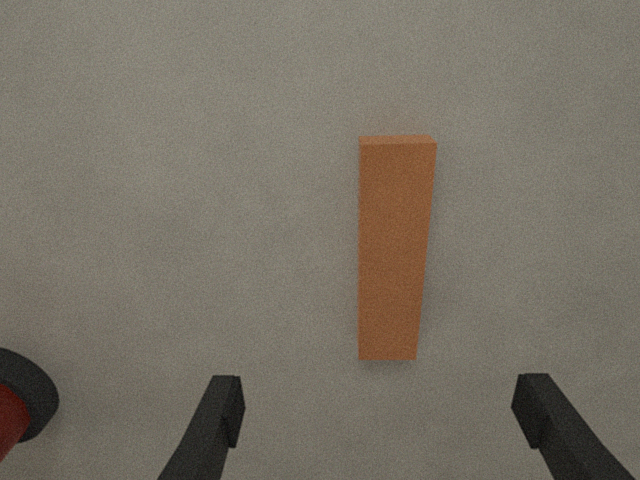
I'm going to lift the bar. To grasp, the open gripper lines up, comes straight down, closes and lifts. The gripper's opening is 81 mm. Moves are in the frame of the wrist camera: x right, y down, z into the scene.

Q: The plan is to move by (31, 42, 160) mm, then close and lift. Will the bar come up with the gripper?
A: No

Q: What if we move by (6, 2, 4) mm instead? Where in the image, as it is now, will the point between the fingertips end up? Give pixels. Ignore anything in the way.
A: (392, 393)

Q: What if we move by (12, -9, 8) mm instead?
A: (410, 352)
